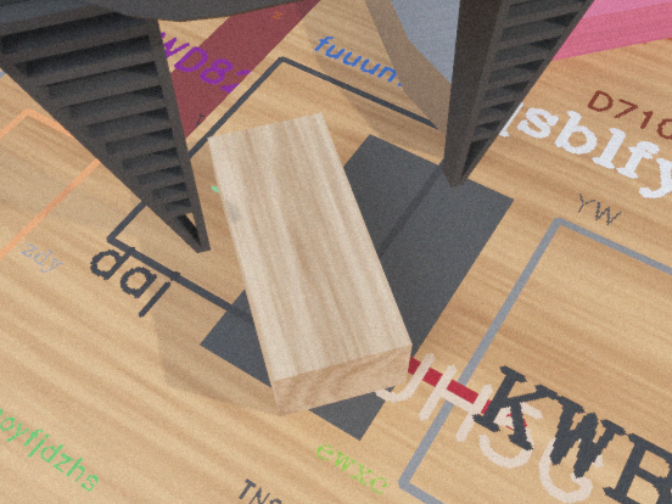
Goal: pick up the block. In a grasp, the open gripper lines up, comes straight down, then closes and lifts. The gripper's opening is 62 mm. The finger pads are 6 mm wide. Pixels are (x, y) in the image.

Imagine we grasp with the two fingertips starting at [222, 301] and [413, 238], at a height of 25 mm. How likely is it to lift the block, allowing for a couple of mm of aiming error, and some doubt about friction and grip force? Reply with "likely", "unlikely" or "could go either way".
could go either way
